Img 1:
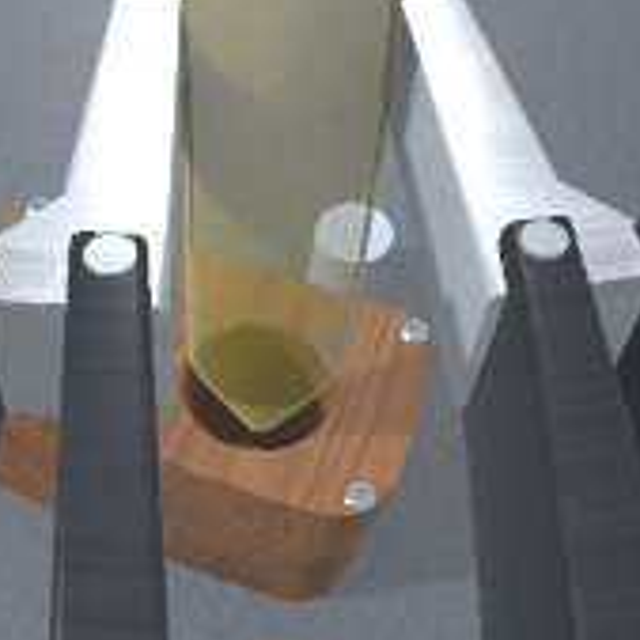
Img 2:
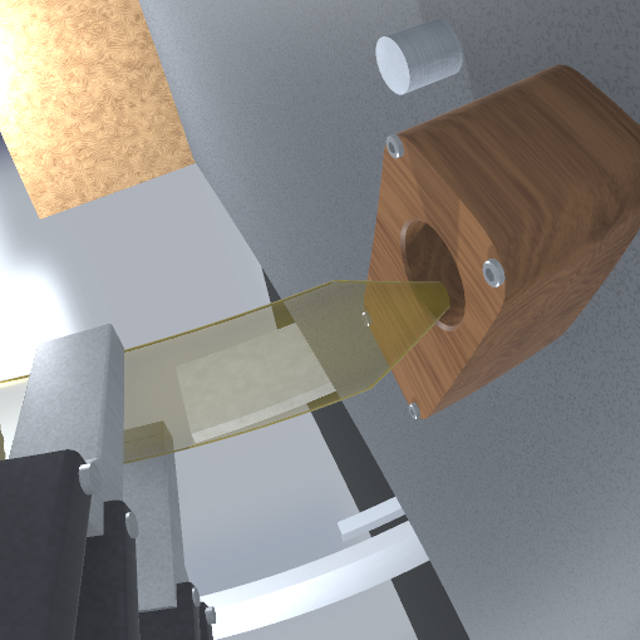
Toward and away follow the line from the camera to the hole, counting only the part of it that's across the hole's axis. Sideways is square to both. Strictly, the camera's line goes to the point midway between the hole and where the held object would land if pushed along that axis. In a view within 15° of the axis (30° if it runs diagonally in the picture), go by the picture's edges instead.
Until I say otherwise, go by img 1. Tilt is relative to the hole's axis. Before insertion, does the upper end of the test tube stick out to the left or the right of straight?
left

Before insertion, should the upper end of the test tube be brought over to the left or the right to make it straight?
right

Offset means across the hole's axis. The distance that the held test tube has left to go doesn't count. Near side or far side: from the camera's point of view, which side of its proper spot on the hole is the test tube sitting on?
Near side

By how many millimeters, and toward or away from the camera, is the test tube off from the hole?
7.9 mm toward the camera.

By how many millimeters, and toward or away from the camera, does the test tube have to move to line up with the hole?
7.9 mm away from the camera.

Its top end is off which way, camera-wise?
Away from the camera.

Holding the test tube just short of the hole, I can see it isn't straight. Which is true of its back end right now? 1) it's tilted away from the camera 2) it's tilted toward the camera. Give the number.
1

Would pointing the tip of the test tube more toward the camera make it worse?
Yes
